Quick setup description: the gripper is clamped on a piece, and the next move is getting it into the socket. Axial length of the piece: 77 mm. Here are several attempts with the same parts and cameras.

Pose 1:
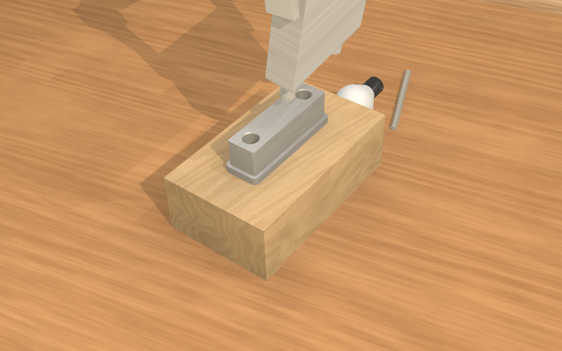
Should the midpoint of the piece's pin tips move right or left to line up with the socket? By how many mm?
17.8 mm left
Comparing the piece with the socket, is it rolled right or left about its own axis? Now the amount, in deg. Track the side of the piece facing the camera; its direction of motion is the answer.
3° right
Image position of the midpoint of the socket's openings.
[278, 115]

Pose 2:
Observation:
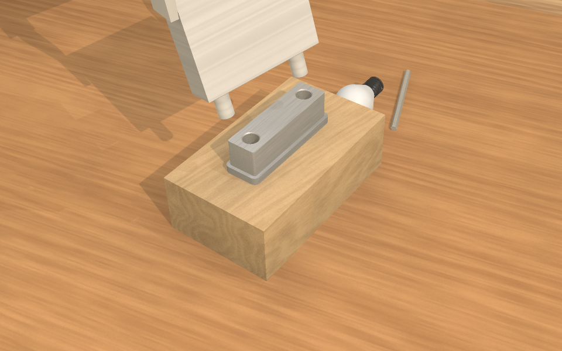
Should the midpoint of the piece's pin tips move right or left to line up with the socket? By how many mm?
6.5 mm right
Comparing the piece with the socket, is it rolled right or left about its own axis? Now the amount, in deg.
16° left
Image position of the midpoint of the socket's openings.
[278, 115]

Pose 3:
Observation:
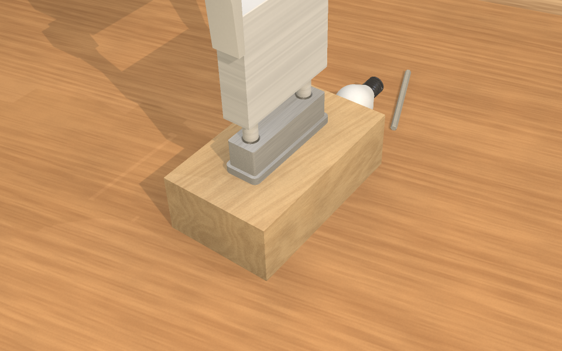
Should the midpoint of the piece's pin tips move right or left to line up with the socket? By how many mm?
0.0 mm
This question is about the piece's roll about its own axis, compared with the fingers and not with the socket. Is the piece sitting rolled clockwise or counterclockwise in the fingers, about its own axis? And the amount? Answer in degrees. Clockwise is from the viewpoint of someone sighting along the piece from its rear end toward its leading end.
0°
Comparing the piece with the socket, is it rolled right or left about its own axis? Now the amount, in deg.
0°
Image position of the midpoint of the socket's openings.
[278, 115]

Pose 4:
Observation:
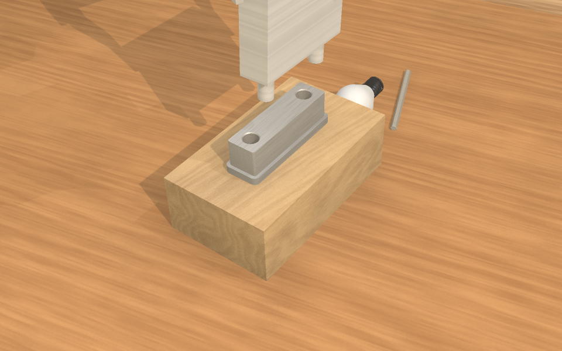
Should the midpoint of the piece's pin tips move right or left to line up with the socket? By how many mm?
7.6 mm left
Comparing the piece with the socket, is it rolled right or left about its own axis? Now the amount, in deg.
2° right
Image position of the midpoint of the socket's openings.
[278, 115]

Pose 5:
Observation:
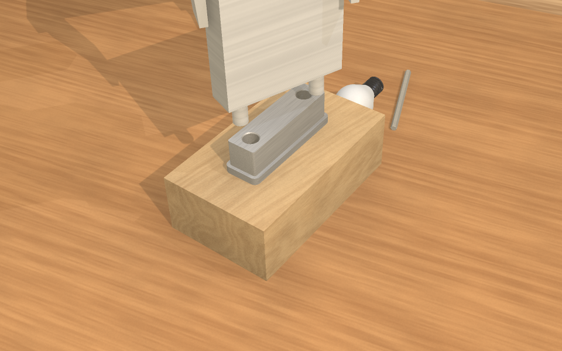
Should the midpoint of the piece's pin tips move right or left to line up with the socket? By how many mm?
0.8 mm left
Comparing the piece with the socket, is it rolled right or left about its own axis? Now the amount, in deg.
21° left
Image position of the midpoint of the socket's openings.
[278, 115]
